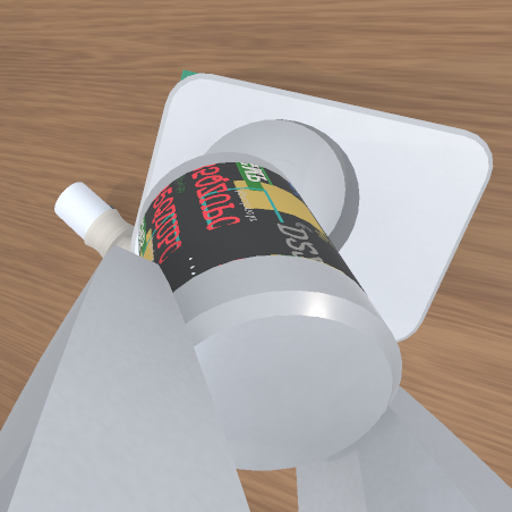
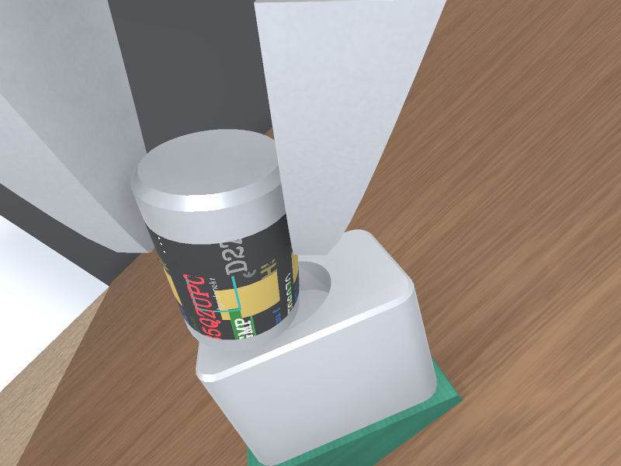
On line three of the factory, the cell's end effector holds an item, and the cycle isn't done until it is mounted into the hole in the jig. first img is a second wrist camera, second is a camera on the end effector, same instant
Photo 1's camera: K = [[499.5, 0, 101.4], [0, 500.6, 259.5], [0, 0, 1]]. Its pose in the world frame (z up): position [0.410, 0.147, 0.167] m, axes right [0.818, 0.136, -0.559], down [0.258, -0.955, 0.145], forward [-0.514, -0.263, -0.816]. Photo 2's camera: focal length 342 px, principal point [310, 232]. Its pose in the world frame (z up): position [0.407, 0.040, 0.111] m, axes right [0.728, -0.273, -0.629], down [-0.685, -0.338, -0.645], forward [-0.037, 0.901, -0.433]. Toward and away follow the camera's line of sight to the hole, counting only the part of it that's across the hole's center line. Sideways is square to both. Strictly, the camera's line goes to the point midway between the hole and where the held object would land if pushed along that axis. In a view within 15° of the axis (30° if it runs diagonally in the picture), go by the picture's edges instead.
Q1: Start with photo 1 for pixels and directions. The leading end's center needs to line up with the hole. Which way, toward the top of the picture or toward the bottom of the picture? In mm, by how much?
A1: Up, 4 mm
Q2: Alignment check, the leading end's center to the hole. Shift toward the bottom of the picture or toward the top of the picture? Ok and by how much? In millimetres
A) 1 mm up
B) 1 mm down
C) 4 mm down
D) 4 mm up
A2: D
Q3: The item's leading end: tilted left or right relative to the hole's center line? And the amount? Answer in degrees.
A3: Left, 11°
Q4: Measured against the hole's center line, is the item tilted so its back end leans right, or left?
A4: Right
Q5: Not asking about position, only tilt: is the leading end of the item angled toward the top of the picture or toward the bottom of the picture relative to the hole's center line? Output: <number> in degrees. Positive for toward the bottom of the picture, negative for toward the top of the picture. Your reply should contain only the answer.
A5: -17
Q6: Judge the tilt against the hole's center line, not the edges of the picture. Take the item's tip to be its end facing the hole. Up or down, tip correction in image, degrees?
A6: Down 17°
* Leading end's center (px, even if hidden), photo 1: [216, 223]
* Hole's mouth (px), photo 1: [269, 204]
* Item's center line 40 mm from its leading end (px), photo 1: [259, 358]
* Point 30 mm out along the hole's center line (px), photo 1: [283, 235]
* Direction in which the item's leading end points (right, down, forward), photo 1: [0.04, -0.54, 0.84]
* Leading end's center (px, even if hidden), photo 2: [244, 305]
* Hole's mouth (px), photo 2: [278, 294]
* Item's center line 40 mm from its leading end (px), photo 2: [219, 190]
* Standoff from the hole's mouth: 5 mm
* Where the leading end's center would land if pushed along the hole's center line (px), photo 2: [251, 317]
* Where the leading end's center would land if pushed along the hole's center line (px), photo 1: [217, 219]
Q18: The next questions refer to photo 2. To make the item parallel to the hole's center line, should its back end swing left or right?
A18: Left
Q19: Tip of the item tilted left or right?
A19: Left
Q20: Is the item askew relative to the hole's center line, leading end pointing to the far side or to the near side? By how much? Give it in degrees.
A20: Far side, 17°
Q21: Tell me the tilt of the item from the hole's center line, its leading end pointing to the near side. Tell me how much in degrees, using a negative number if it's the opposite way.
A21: -17
